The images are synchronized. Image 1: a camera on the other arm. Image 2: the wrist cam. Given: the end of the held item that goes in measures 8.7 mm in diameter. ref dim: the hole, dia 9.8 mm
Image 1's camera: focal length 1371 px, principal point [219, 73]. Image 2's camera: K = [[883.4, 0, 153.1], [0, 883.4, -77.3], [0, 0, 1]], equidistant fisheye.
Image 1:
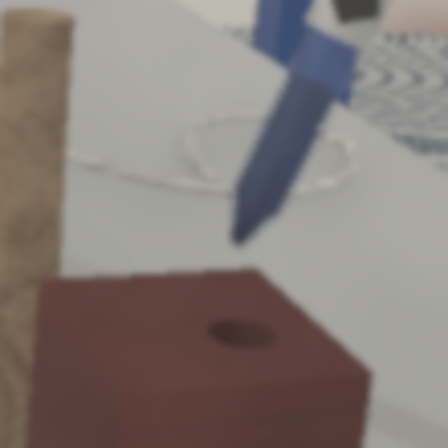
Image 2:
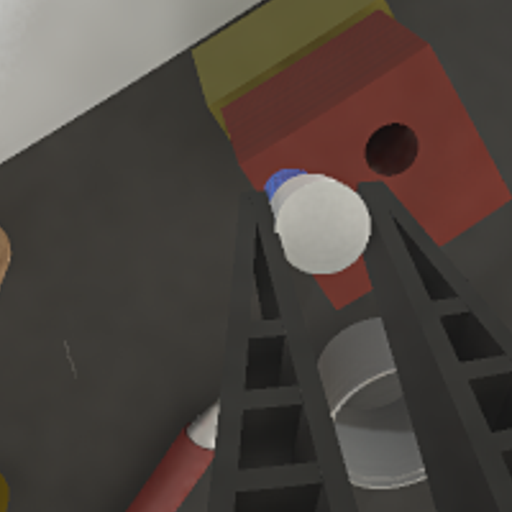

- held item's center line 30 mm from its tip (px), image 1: [321, 69]

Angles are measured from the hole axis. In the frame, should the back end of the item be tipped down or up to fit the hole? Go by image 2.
down
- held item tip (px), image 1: [235, 246]
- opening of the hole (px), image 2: [391, 149]
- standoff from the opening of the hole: 0.005 m
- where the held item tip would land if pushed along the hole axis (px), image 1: [231, 280]
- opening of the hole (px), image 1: [241, 333]
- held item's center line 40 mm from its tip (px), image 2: [313, 218]
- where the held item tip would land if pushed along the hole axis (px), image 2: [281, 179]

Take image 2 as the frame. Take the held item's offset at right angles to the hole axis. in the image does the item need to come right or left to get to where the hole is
right

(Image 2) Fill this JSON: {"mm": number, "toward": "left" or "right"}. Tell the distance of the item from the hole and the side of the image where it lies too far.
{"mm": 19, "toward": "left"}
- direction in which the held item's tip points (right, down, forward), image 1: [-0.42, 0.89, 0.16]
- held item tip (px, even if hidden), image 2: [286, 191]
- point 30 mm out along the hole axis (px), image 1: [265, 124]

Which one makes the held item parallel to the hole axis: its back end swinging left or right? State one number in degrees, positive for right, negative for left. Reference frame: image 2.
5

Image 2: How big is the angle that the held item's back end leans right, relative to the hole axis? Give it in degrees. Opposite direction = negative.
-5
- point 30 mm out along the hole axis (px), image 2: [450, 221]

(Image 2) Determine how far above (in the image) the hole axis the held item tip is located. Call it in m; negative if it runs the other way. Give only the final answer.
-0.005

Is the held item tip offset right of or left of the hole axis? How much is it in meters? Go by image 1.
left, 0.002 m

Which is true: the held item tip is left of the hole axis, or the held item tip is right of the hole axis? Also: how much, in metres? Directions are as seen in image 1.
left, 0.002 m
